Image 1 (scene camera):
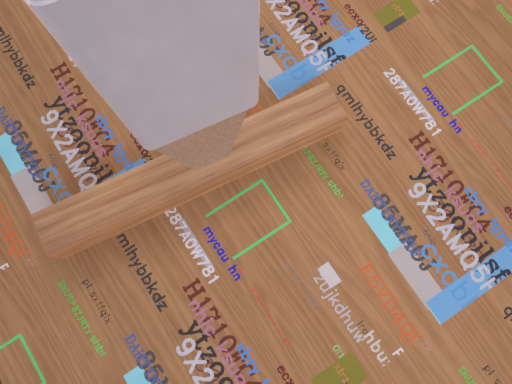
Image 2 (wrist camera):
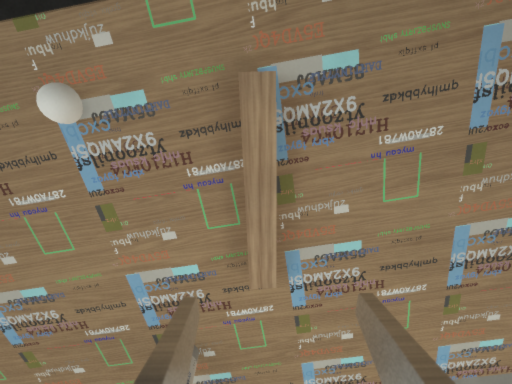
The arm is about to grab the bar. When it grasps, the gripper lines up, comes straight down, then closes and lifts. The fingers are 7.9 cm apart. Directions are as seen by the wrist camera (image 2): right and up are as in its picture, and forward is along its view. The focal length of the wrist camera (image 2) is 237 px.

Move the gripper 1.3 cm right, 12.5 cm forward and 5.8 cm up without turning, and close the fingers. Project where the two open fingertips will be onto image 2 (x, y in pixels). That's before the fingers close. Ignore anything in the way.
(240, 190) and (317, 189)

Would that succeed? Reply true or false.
true

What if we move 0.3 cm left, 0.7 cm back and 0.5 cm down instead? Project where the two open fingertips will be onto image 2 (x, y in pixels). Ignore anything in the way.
(189, 324) and (357, 321)

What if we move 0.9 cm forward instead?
(202, 298) and (349, 295)

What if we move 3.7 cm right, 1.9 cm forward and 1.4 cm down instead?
(270, 314) and (407, 311)

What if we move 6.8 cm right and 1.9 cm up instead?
(334, 268) and (493, 264)

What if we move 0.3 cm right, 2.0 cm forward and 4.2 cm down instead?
(212, 363) and (348, 360)

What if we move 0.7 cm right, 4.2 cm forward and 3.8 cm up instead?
(223, 219) and (340, 217)
